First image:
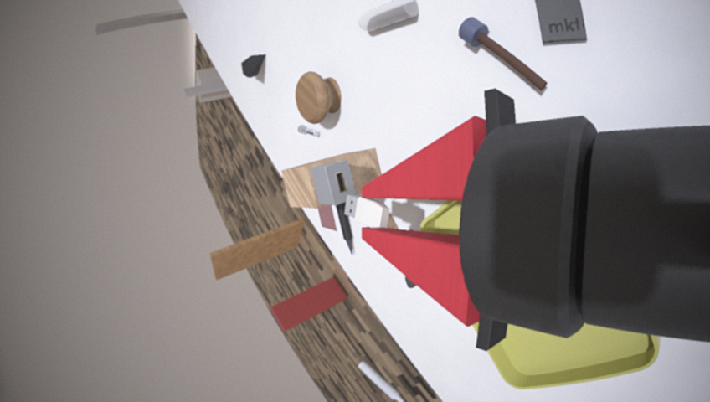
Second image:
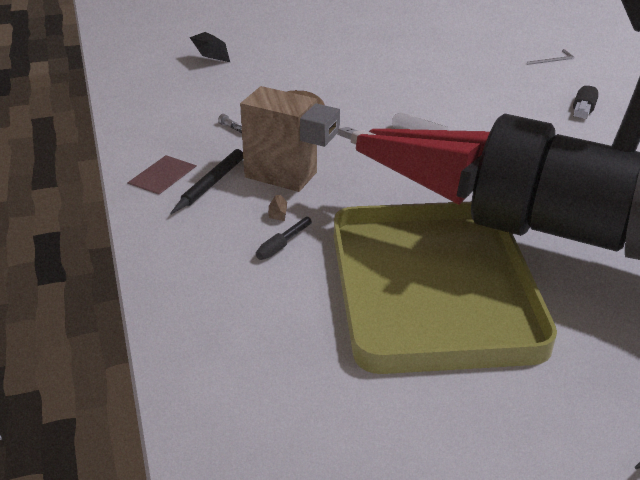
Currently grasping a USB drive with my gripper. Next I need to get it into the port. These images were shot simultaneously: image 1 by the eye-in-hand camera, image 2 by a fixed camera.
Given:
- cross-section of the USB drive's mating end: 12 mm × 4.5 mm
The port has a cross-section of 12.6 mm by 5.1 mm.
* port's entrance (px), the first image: [341, 182]
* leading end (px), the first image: [348, 204]
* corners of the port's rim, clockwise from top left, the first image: [335, 174], [342, 172], [346, 190], [340, 192]
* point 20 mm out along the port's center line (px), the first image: [359, 181]
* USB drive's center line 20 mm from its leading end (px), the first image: [370, 212]
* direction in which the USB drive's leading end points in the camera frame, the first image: [-0.64, -0.21, 0.74]
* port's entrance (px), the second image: [332, 127]
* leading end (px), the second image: [342, 130]
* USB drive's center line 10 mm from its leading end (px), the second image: [354, 135]
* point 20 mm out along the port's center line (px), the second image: [358, 133]
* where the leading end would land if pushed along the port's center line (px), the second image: [325, 126]
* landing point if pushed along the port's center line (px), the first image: [336, 203]
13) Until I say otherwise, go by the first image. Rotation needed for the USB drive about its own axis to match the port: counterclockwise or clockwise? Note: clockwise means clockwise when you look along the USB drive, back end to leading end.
counterclockwise
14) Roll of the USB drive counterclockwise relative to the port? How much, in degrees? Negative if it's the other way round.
-17
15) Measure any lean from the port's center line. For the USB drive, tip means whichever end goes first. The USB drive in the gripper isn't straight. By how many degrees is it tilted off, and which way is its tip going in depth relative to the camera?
4°, tip toward the camera
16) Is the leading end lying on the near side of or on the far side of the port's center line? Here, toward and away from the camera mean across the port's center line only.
near side
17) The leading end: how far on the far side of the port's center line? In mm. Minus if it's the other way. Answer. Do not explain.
-3
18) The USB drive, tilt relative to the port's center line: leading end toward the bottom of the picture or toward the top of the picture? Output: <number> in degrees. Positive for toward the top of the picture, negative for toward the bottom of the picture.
11
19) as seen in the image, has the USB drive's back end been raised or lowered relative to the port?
it's been lowered.
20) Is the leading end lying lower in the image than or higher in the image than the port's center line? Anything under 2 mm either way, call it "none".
lower
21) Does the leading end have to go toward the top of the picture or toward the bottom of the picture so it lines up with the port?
up
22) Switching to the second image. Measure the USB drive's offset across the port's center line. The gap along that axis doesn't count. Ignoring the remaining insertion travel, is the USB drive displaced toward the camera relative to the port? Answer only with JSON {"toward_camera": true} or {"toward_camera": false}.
{"toward_camera": true}
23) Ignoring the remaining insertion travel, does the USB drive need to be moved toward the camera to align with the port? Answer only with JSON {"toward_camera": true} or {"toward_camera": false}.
{"toward_camera": false}
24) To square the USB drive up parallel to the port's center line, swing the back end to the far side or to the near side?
far side
